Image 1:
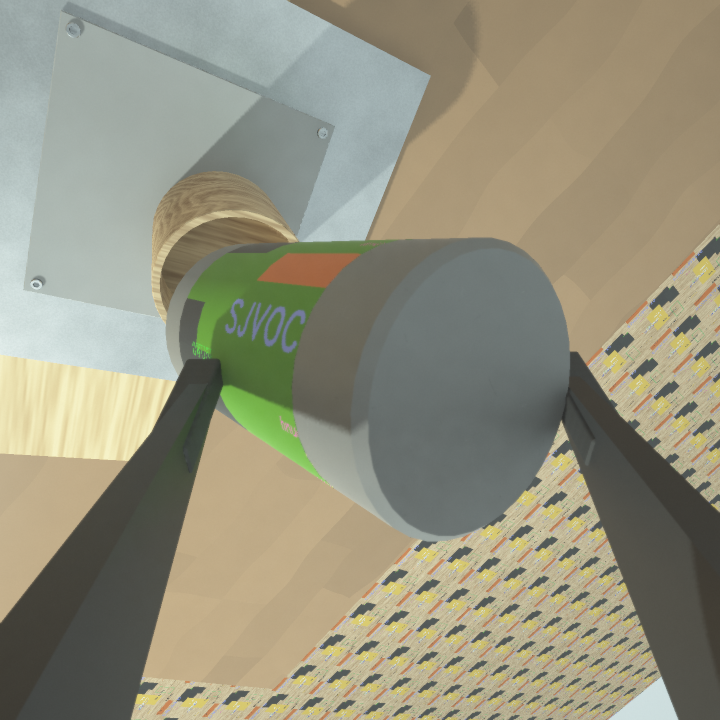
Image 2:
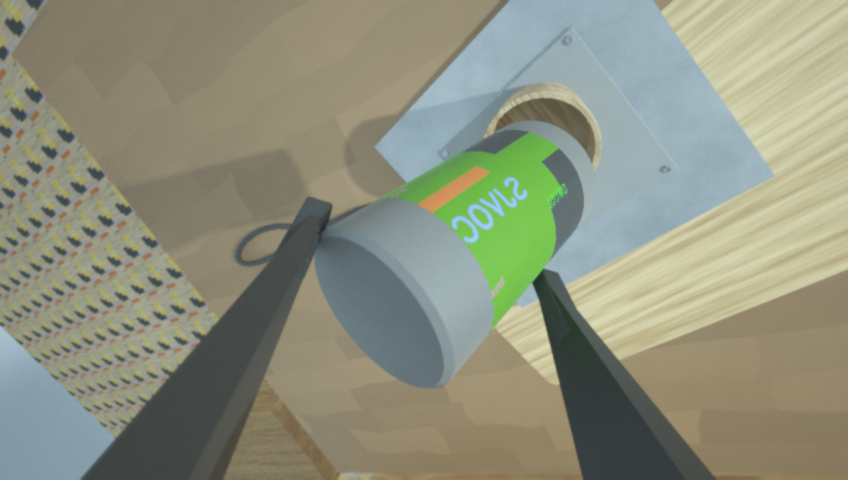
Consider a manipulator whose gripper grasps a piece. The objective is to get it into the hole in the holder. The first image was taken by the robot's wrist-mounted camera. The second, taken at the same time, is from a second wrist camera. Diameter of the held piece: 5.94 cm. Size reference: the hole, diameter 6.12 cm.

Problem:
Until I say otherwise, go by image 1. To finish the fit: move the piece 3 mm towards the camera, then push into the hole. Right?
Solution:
Not yet. That move goes the wrong way. Tilt the piece's tail end 21° left and 14° away from the camera, pivoting on its leading end. Shift the piece 3 mm away from the camera. Then push it straight in.
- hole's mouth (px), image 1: (236, 288)
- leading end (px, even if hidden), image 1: (249, 328)
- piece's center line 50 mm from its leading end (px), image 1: (322, 349)
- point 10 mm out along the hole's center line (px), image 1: (239, 297)
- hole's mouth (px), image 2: (538, 153)
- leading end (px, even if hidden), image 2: (533, 180)
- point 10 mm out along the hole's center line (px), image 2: (537, 157)
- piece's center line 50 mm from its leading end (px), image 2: (477, 227)
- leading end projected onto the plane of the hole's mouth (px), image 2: (536, 158)
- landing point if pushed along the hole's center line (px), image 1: (234, 281)

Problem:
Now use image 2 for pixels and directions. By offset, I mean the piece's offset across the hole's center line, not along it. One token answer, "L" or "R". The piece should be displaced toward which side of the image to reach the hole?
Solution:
R

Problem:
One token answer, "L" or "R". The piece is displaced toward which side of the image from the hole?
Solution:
L

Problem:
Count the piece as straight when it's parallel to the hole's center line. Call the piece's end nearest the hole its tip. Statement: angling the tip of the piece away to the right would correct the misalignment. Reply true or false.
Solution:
false

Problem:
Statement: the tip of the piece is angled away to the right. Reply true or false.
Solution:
true
